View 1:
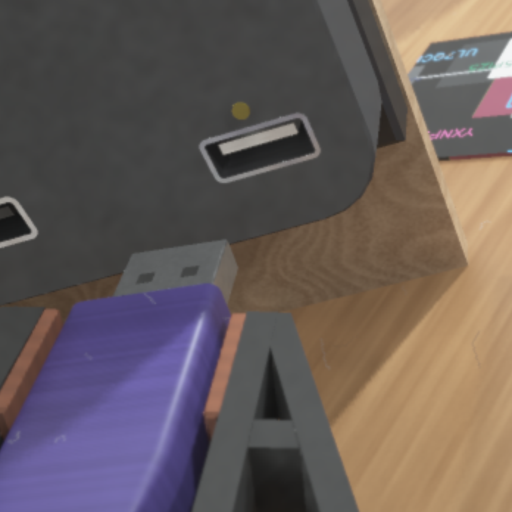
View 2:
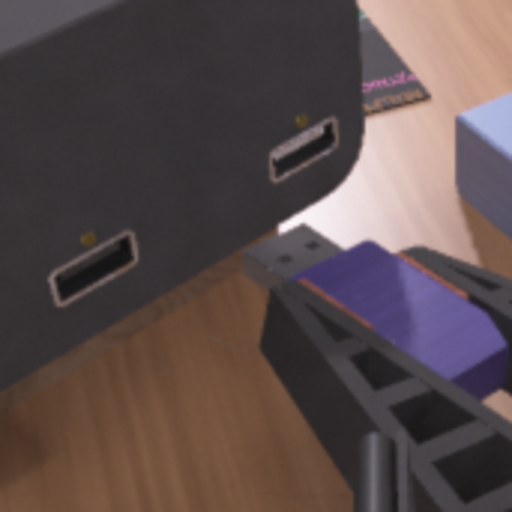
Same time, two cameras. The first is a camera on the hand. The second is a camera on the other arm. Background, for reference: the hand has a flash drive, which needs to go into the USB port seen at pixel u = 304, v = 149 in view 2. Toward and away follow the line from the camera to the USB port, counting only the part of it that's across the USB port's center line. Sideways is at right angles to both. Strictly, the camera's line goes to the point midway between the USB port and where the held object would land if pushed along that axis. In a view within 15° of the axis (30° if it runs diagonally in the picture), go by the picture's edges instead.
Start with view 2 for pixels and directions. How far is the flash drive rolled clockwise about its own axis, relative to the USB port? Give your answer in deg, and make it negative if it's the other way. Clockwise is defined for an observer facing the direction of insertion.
7
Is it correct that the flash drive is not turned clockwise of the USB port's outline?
No
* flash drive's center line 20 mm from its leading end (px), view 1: [141, 377]
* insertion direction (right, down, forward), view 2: [-0.72, -0.47, 0.52]
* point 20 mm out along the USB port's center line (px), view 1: [228, 247]
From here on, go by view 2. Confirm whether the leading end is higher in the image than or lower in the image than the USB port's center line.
lower
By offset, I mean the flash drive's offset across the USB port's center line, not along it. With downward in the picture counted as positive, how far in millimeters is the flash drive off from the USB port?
+15.0 mm
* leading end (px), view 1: [185, 260]
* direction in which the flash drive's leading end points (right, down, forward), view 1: [0.01, -0.59, 0.81]
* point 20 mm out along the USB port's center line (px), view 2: [396, 205]
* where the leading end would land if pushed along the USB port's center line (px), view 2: [246, 229]
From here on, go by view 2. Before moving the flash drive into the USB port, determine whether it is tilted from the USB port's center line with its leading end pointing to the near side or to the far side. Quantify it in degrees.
0 deg
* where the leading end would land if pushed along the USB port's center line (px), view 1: [196, 231]
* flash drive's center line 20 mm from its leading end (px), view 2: [365, 310]
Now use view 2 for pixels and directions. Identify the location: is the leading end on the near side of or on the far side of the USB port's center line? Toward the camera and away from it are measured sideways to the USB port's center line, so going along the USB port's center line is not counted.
near side
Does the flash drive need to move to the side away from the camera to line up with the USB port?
Yes
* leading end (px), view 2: [273, 247]
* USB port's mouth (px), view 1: [260, 148]
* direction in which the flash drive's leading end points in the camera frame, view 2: [-0.72, -0.47, 0.52]
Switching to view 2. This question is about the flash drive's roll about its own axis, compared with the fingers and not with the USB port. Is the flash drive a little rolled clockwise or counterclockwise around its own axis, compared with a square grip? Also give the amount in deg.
12 deg counterclockwise
